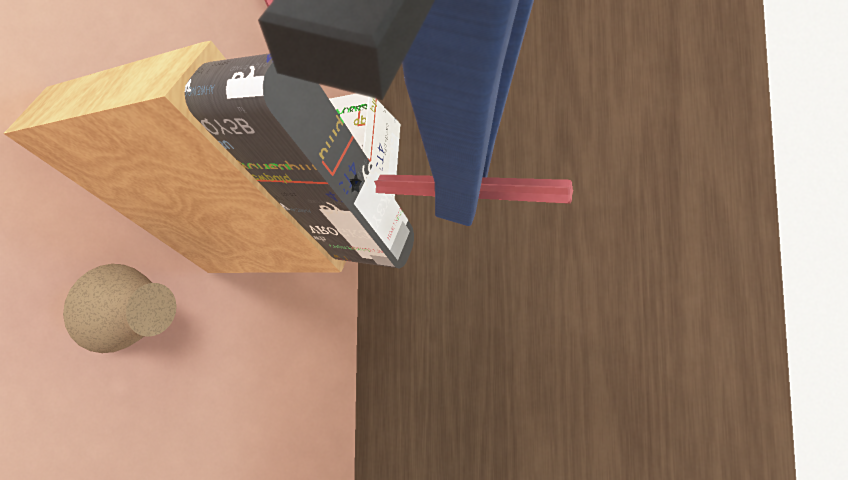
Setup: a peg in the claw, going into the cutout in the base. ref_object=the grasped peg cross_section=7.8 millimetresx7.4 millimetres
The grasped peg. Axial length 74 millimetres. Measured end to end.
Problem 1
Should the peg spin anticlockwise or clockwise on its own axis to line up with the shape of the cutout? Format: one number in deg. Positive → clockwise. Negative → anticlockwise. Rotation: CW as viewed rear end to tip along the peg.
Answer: 0.0
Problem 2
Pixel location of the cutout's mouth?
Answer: [356, 184]
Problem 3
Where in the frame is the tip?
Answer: [378, 184]
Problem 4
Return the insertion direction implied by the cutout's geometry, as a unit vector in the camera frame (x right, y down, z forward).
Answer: [-0.88, -0.09, 0.47]
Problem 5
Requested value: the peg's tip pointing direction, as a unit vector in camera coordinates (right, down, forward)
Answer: [-0.88, -0.09, 0.47]
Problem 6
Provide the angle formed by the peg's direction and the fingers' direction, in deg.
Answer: 68.2
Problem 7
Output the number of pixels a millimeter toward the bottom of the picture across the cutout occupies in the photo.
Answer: 2.5
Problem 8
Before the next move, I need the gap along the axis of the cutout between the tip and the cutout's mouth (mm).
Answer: 10.9
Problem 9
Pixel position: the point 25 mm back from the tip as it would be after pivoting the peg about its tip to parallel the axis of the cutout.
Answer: [434, 187]
